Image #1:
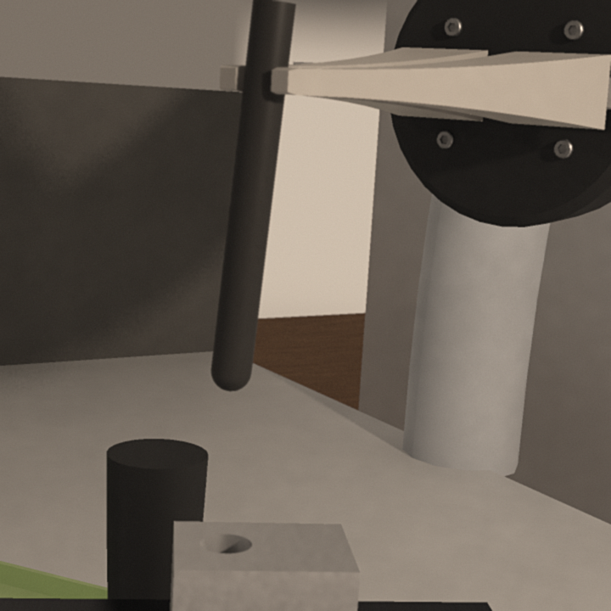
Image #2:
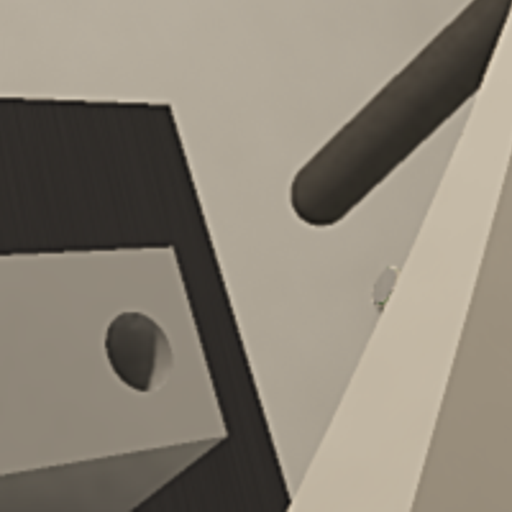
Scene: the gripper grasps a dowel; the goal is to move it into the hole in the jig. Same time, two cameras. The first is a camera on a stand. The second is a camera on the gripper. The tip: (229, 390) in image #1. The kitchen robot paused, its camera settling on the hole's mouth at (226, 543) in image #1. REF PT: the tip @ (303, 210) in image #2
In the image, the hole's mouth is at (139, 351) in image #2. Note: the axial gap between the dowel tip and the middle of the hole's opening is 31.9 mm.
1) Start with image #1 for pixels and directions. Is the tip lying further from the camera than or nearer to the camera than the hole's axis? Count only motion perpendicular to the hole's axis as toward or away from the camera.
Nearer

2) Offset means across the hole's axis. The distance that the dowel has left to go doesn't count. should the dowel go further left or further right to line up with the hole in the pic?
further right

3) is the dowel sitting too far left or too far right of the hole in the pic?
too far left

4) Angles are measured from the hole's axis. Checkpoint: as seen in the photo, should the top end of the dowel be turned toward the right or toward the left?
left

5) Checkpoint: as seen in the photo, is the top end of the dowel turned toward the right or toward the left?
right

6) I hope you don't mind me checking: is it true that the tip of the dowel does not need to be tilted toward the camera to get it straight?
No

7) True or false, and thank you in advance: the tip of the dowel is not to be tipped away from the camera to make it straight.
True
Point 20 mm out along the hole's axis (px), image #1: (230, 447)
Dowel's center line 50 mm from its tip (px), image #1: (259, 133)
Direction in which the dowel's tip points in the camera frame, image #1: [-0.13, 0.97, 0.20]
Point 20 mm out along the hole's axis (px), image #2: (239, 269)
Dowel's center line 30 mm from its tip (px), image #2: (455, 64)
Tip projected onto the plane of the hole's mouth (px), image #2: (143, 342)
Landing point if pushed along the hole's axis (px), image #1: (221, 545)

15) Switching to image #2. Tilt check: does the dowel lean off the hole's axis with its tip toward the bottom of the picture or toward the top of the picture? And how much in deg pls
Down, 3 degrees

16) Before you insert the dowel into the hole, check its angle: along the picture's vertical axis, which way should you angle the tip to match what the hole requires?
Up
